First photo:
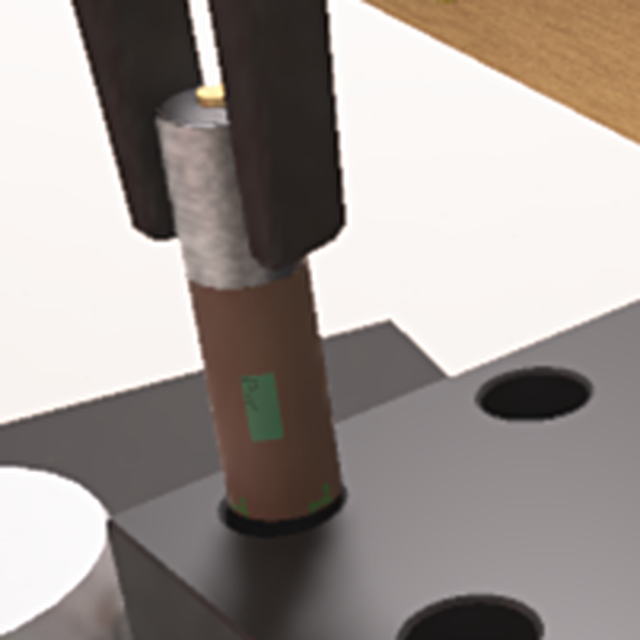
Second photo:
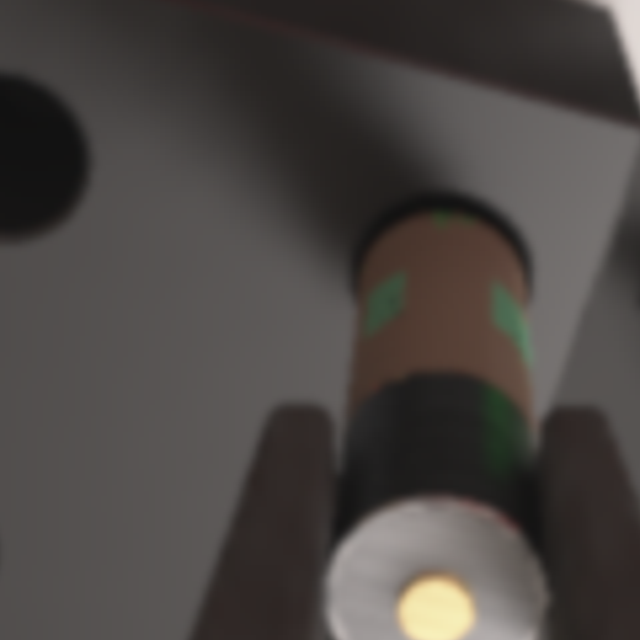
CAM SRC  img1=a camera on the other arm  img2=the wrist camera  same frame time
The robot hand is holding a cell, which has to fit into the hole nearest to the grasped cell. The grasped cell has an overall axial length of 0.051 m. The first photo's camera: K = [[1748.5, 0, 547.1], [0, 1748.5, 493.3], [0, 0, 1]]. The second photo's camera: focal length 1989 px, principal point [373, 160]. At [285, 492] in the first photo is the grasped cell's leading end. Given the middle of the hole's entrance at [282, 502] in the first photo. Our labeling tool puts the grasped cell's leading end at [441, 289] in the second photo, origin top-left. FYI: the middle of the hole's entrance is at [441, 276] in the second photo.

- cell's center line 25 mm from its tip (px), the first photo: [254, 309]
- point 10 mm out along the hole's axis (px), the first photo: [270, 432]
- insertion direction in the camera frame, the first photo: [0.08, 0.86, 0.51]
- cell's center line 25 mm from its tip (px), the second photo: [439, 420]
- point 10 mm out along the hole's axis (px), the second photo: [442, 323]
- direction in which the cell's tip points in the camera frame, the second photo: [0.04, -0.33, 0.94]
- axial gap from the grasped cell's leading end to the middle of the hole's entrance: 1.1 mm
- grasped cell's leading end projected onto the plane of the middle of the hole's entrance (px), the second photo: [441, 284]
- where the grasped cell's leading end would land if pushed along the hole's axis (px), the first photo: [287, 499]
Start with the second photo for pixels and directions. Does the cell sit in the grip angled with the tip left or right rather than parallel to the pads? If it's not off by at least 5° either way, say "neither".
neither
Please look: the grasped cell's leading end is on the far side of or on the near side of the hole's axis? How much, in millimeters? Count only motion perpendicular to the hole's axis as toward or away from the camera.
0.8 mm to the far side
